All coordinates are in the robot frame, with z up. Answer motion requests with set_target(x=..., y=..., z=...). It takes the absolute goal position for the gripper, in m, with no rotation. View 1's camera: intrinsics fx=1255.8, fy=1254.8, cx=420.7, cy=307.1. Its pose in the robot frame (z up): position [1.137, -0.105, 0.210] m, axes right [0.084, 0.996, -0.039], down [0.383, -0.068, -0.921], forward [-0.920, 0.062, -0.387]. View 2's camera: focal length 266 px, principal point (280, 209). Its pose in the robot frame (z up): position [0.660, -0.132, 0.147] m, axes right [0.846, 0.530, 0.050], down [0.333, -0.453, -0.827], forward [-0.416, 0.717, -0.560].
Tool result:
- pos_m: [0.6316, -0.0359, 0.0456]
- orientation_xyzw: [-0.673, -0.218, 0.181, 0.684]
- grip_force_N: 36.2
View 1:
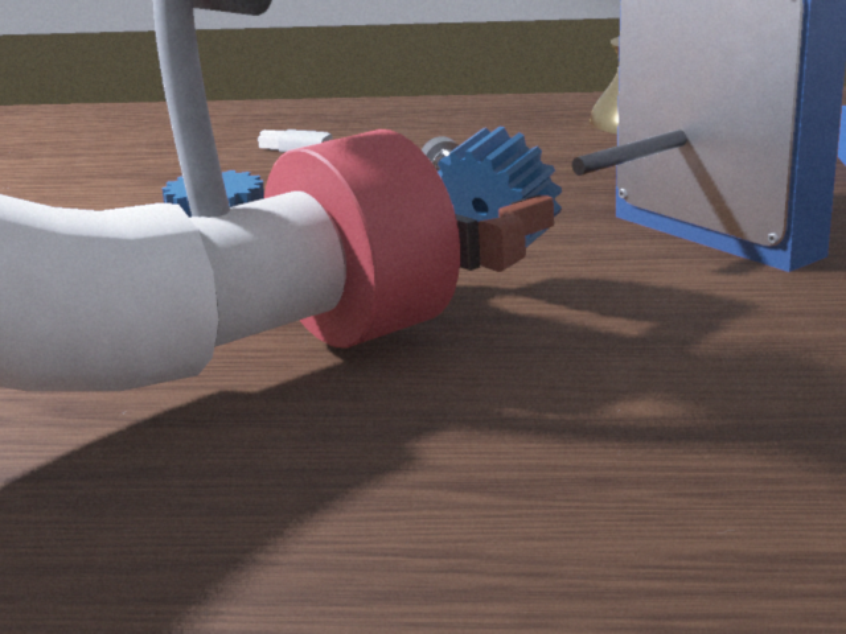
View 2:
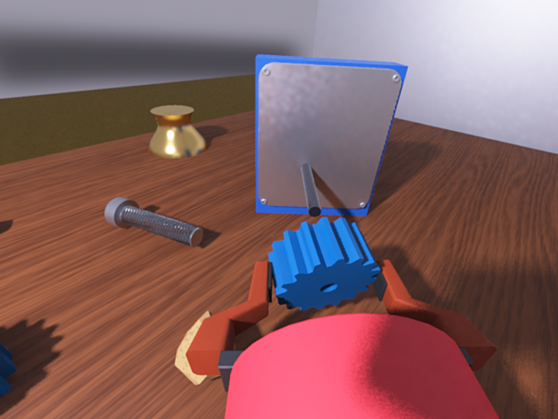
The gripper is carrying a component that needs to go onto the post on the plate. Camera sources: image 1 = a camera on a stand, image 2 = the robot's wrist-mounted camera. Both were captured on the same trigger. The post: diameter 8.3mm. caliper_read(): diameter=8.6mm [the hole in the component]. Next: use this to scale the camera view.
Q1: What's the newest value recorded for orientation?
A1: [-0.673, -0.218, 0.181, 0.684]

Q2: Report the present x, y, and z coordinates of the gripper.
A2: [0.6316, -0.0359, 0.0456]

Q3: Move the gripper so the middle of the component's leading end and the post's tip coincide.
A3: set_target(x=0.6159, y=-0.0042, z=0.0455)
